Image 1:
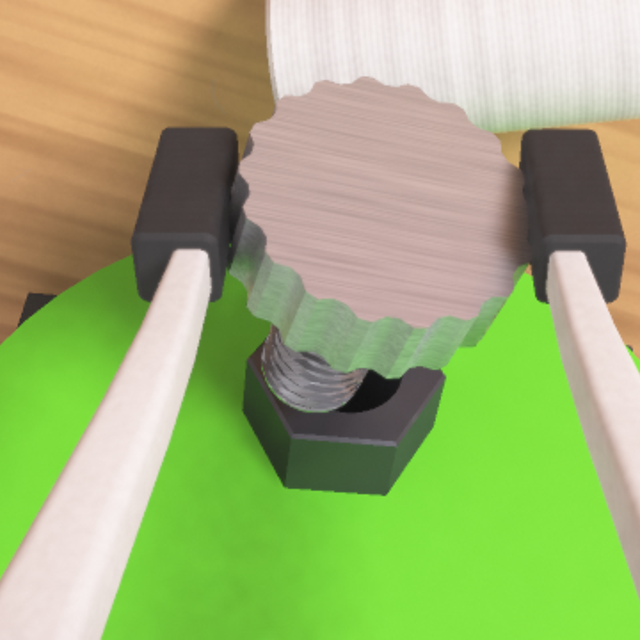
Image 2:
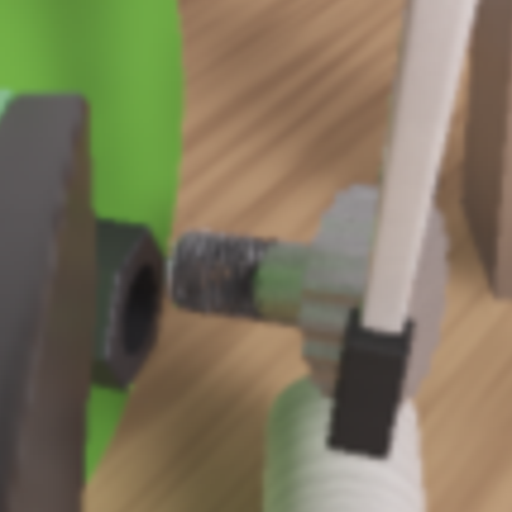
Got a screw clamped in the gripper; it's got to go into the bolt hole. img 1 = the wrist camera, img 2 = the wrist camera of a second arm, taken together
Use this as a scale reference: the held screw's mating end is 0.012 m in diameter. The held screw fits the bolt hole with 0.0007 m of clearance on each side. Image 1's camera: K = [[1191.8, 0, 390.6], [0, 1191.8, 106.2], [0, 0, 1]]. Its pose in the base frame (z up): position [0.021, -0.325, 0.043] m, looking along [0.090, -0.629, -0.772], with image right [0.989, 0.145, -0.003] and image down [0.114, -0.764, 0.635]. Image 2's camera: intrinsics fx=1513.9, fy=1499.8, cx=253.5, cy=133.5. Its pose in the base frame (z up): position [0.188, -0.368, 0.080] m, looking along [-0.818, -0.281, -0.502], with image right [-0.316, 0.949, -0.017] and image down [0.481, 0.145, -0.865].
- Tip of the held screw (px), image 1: (311, 367)
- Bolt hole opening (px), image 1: (347, 366)
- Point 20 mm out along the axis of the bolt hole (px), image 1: (367, 251)
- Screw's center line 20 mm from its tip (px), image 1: (355, 271)
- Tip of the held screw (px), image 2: (185, 269)
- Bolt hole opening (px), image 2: (139, 309)
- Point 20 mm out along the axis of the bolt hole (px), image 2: (276, 333)
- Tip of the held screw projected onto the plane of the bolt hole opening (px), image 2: (149, 263)
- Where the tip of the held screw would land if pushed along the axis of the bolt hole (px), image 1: (307, 396)
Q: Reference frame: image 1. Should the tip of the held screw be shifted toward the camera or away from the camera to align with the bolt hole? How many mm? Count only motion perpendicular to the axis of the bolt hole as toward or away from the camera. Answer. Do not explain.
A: Away, 5.2 mm
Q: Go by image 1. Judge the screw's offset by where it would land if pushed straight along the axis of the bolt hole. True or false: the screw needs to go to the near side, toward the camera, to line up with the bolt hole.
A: False
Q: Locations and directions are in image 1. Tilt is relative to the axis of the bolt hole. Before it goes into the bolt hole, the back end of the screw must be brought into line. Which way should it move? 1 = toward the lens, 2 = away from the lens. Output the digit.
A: 2
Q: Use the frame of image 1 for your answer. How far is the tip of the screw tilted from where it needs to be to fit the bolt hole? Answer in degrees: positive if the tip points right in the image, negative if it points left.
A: -9°
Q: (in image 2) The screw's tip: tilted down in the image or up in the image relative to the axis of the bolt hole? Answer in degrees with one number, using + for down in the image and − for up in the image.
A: 1
